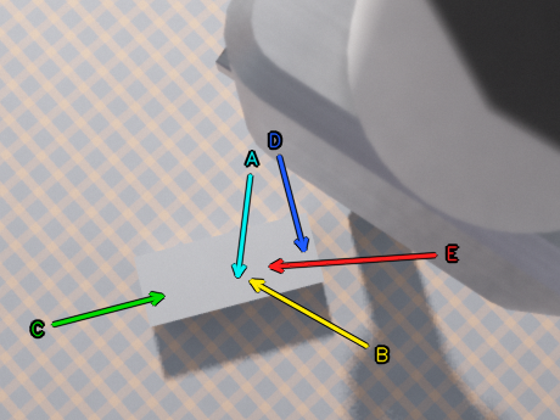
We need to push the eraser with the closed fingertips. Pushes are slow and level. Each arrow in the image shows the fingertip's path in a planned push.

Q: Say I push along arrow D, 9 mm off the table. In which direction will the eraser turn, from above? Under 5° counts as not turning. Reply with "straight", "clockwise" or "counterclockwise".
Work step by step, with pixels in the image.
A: The push goes from [279, 156] to [303, 249].
In the image, it goes mostly down.
The center of mass is at [230, 269].
The push's line passes right of the center of mass.
Pushing down, right of the center of mass, turns it clockwise.
Answer: clockwise
